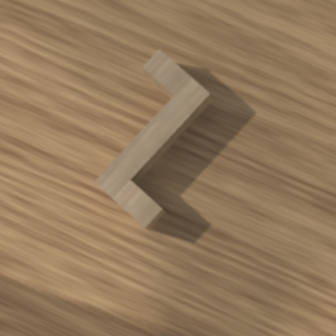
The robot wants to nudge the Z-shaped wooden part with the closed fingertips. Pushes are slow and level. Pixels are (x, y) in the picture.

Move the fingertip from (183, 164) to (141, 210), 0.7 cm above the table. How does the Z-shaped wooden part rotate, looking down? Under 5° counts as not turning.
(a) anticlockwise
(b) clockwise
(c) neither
b
